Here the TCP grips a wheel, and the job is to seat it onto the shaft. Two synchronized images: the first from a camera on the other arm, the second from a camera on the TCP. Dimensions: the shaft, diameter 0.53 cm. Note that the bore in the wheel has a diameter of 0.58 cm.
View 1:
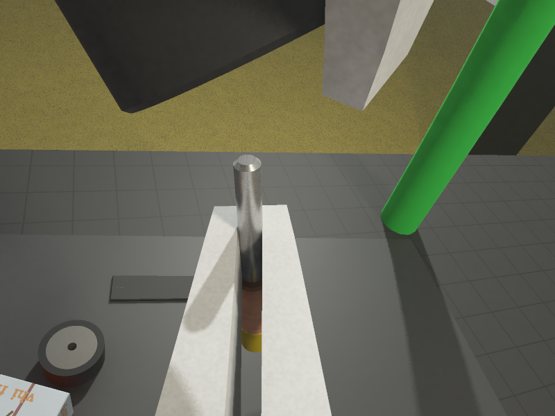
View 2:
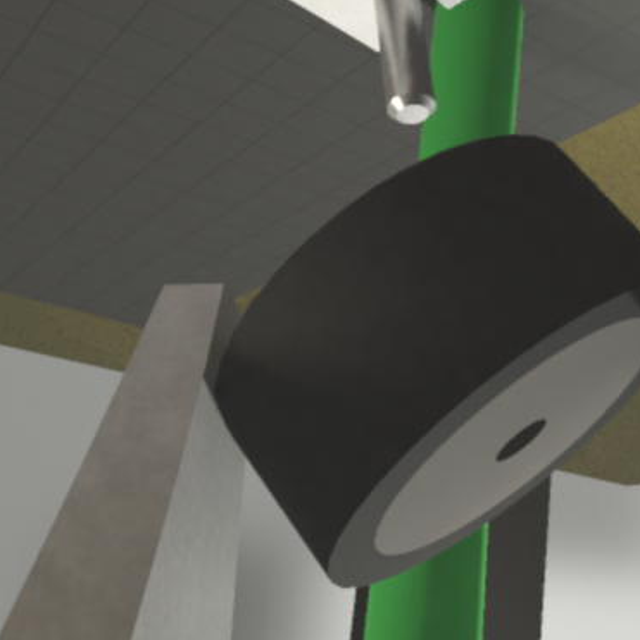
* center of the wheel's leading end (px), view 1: x=252, y=50
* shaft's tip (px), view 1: x=246, y=159
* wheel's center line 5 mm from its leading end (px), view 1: x=237, y=16
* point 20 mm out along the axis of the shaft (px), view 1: x=241, y=52
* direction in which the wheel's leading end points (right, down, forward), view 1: [0.41, 0.83, 0.38]
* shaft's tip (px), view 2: x=412, y=114
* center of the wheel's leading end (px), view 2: x=400, y=292
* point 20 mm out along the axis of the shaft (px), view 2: x=435, y=281
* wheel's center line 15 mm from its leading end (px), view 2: x=495, y=409
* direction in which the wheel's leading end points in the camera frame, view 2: [-0.60, -0.71, 0.36]
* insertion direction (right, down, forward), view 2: [-0.14, -0.90, 0.42]
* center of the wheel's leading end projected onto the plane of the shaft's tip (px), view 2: x=379, y=110
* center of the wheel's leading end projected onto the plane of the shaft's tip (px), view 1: x=256, y=169
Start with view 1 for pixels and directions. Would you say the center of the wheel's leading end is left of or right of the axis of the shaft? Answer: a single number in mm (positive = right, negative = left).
1.7
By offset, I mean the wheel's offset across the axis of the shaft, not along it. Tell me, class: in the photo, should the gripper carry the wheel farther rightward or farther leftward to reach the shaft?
It should carry it farther leftward.
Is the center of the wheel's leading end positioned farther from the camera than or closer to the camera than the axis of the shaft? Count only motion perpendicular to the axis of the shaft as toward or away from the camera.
closer
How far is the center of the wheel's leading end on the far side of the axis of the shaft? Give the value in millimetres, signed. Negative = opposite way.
-3.3
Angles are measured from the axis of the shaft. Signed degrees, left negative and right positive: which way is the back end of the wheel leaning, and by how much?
-23°
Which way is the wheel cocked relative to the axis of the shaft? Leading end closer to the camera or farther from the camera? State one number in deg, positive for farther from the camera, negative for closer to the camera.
-18
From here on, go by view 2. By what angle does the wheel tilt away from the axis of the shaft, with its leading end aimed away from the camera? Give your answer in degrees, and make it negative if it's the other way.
2
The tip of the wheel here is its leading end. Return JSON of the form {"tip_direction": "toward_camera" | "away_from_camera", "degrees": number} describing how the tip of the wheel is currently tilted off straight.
{"tip_direction": "away_from_camera", "degrees": 2}
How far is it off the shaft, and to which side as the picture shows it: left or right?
3.4 mm to the left
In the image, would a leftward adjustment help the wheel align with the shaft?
No
